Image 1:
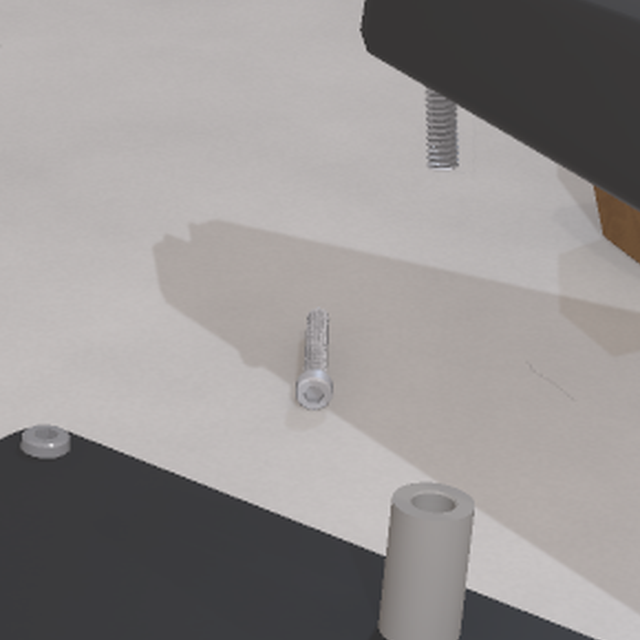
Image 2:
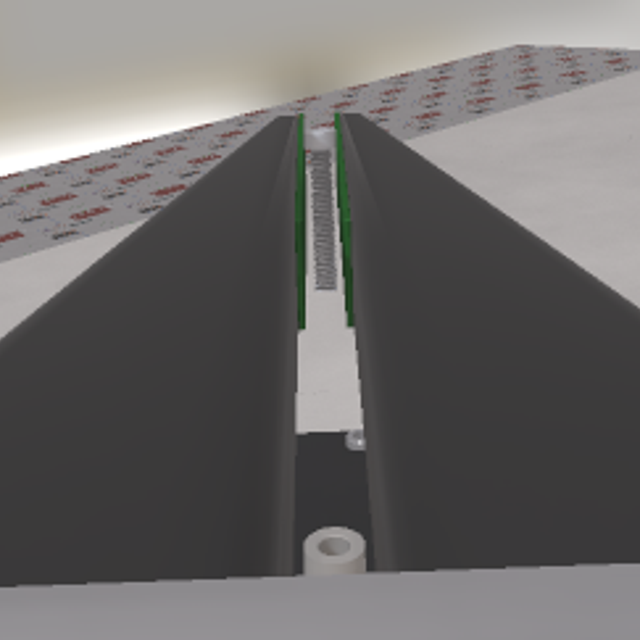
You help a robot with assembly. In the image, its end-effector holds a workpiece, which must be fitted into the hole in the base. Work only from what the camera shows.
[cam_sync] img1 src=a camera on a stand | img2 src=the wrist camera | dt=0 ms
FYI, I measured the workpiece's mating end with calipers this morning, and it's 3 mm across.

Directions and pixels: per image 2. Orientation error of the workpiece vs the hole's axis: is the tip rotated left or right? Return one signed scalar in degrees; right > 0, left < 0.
0
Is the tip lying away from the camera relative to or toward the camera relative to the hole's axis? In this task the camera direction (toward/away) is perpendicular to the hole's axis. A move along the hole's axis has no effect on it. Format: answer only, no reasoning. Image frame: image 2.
Away
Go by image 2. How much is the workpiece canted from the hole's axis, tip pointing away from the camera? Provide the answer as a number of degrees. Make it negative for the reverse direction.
-8
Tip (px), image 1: (443, 167)
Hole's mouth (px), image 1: (433, 501)
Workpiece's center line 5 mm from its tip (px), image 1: (441, 114)
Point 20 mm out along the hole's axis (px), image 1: (455, 307)
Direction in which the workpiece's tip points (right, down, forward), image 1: [0.03, 0.96, 0.27]
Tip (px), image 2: (326, 290)
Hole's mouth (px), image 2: (334, 545)
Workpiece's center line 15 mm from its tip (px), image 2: (321, 173)
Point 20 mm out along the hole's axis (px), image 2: (328, 397)
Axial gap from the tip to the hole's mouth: 32.9 mm
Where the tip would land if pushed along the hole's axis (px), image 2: (335, 531)
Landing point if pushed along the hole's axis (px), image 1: (408, 490)
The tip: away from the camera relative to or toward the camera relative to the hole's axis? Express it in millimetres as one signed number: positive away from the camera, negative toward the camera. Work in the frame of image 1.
1.6
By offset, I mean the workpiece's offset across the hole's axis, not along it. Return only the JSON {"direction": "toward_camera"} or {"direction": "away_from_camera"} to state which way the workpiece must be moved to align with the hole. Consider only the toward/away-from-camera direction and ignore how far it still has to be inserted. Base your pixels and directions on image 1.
{"direction": "toward_camera"}
